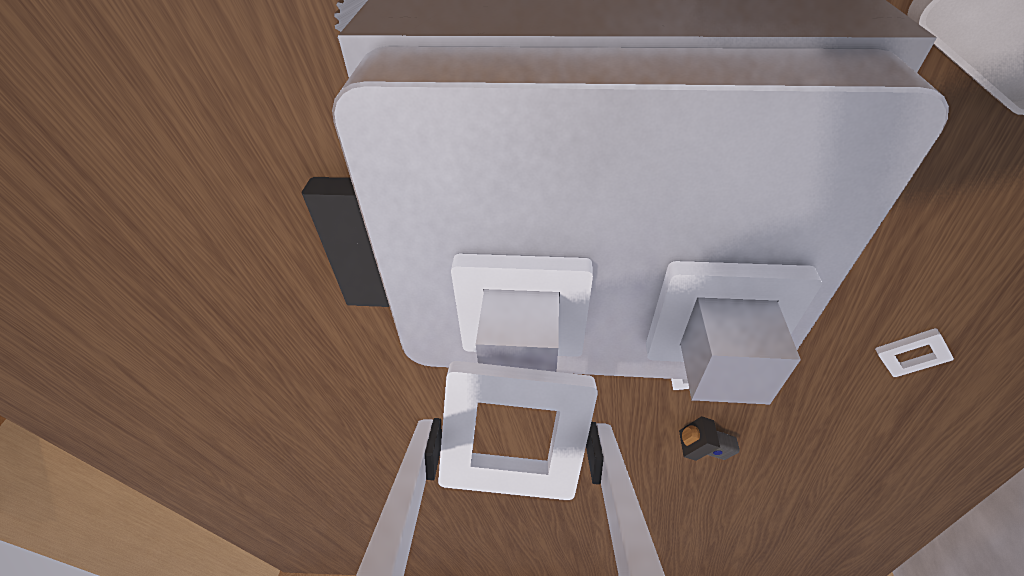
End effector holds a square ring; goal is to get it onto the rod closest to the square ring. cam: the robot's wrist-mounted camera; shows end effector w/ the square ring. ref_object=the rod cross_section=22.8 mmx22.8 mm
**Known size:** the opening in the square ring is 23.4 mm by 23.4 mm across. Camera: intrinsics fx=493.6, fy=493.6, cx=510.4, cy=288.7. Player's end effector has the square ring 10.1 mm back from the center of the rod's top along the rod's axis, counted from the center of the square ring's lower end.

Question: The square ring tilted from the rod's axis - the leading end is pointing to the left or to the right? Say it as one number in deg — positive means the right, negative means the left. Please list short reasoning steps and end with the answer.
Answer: Leading end at (514, 426)
10 mm back along its center line: (513, 449)
If it were straight, that would be at (511, 458)
The difference has a component of 1.3 px to the right
At about 3.54 px/mm, that's 1.3 / 3.54 = 0.4 mm
Its tail end leans asin(0.4 / 10) = 2° that way, so its leading end points to the left
=> -2
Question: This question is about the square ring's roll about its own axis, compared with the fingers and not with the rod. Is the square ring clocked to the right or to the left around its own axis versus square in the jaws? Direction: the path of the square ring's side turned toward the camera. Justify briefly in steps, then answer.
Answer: Across its leading end, its midline runs from (445, 419) to (583, 433)
Square in the fingers, that would run from (445, 424) to (584, 428)
So it's rolled about 6° to the right
=> right
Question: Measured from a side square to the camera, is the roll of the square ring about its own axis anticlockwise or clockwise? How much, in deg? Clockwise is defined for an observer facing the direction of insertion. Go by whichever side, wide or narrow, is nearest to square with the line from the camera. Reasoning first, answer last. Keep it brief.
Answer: Across its leading end, its midline runs from (445, 419) to (583, 433)
Square to the camera, that would run from (445, 424) to (584, 428)
So it's rolled about 6° clockwise
=> 6° clockwise
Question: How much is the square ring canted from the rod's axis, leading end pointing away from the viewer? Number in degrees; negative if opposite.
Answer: +23
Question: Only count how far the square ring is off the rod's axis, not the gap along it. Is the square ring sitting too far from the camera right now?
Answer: Yes
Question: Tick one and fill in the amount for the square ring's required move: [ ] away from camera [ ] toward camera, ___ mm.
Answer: Toward camera, 14.9 mm
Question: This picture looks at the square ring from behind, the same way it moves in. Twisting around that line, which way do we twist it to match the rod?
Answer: Counterclockwise.
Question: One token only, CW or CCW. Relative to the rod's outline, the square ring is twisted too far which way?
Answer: CW
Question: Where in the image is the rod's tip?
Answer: (517, 369)
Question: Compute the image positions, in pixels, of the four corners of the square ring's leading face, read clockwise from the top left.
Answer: (449, 359), (595, 375), (571, 486), (440, 472)
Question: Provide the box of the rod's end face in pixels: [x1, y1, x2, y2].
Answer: [475, 344, 558, 392]
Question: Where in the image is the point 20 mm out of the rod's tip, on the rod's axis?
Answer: (512, 433)
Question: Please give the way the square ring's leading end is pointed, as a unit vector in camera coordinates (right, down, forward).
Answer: [0.02, -0.40, 0.92]
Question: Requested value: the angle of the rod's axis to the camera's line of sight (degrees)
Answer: 56
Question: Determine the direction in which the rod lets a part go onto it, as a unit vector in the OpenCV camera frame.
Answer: [0.08, -0.72, 0.69]
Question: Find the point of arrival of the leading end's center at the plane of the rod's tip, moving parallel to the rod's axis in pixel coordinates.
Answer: (516, 396)
